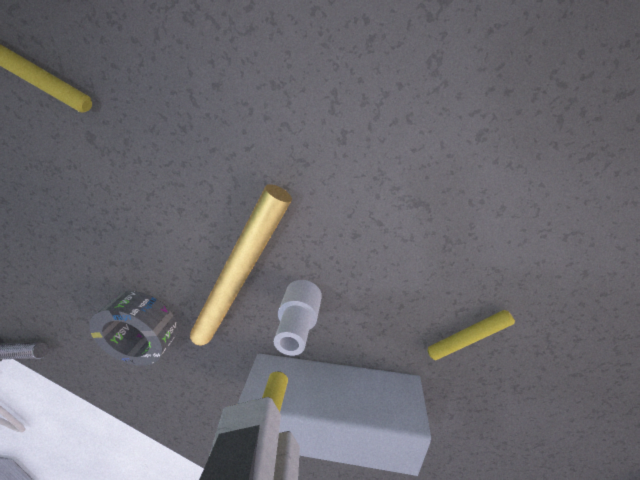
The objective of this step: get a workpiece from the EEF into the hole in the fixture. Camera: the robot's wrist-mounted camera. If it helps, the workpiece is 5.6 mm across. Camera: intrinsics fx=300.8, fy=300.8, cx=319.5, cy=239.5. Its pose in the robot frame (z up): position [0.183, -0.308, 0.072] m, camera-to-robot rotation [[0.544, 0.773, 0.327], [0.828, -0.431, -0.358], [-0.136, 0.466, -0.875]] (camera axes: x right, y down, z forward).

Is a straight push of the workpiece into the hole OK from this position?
Yes. It's lined up and straight, so slide it straight in.
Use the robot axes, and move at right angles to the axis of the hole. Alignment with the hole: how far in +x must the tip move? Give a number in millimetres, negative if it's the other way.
0.0
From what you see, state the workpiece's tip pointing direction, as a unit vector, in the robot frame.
[0.00, 0.00, -1.00]
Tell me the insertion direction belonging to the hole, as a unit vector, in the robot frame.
[0.00, 0.00, -1.00]
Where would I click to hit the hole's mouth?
(289, 344)
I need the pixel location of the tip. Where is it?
(279, 375)
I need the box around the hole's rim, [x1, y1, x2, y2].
[279, 336, 298, 351]
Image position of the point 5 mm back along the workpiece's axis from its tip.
(274, 391)
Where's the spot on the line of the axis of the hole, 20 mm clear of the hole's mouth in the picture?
(272, 402)
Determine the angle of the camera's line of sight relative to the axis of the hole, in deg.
49
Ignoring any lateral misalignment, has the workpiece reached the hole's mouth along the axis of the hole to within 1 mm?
no
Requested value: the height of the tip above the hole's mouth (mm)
11.8
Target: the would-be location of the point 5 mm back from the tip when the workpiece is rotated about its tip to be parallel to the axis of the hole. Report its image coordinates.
(274, 391)
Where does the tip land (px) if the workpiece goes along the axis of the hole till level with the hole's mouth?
(288, 344)
